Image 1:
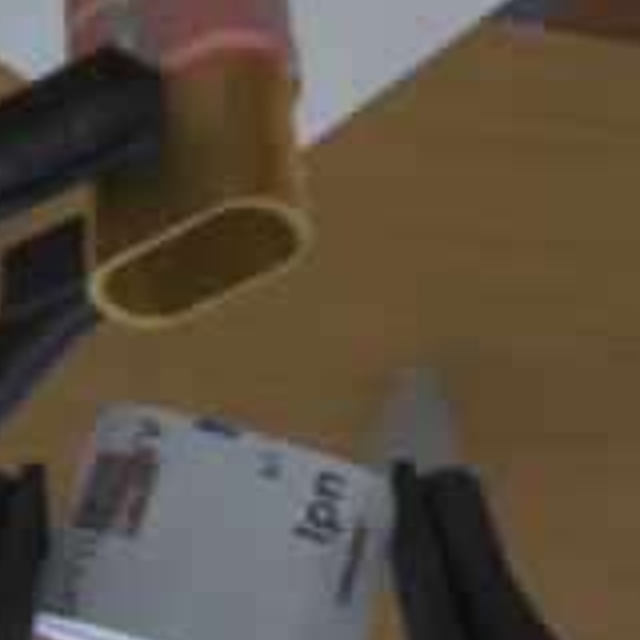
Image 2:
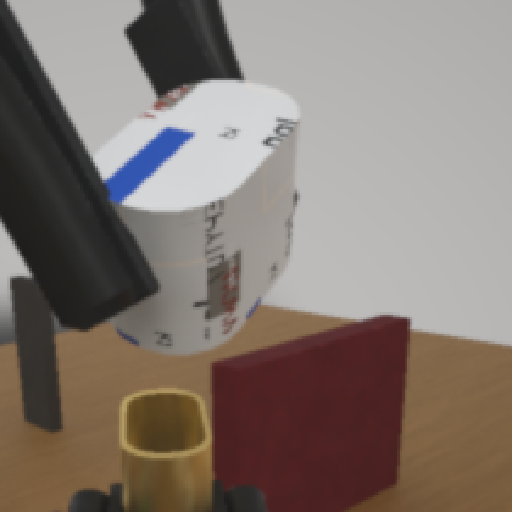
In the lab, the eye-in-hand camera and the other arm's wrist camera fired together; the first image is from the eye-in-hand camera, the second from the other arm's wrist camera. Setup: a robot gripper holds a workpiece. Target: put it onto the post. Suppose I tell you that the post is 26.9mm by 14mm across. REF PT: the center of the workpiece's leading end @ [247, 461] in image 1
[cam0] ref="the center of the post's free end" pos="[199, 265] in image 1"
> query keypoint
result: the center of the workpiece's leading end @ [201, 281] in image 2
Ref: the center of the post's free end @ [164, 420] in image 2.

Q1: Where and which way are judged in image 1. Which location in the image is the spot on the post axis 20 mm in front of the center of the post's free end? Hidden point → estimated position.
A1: [214, 420]

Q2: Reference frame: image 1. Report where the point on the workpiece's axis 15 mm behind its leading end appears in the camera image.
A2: [205, 597]

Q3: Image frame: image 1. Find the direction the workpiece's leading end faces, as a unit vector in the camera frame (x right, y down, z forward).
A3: [0.28, -0.89, 0.36]

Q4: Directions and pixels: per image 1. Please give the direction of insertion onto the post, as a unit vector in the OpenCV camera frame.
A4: [-0.11, -0.84, 0.53]

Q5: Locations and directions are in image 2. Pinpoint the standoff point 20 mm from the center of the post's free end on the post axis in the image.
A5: [160, 298]

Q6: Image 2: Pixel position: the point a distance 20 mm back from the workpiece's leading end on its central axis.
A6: [197, 156]

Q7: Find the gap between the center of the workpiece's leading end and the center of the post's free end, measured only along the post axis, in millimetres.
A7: 22.3 mm

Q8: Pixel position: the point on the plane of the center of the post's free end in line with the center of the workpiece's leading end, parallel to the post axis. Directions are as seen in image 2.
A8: [202, 419]

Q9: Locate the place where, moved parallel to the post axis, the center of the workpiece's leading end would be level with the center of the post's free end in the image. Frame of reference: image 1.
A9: [228, 291]

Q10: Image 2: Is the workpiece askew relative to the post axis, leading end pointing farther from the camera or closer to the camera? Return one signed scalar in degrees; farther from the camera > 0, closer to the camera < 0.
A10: 24.2

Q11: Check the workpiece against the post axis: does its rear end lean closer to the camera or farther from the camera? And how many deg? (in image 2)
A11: closer, 24.2°

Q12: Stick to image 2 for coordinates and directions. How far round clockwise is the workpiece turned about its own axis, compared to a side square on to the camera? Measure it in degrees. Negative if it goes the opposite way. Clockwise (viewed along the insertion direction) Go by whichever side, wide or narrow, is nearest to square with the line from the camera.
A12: 30.5

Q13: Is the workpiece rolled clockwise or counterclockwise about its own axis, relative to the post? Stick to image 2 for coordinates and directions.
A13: clockwise

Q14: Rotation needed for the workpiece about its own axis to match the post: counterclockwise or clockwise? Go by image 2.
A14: counterclockwise

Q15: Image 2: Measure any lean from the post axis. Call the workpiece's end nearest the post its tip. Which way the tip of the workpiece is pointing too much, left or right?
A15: It points too much to the right.

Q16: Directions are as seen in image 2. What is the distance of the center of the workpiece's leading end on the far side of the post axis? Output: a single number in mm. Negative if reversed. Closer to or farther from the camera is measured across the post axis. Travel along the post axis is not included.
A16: 0.2

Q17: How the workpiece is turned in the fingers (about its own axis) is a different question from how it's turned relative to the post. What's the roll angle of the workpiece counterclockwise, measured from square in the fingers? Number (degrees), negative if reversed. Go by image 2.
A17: 1.4

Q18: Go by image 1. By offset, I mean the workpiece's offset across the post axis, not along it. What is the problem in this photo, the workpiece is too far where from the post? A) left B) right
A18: B
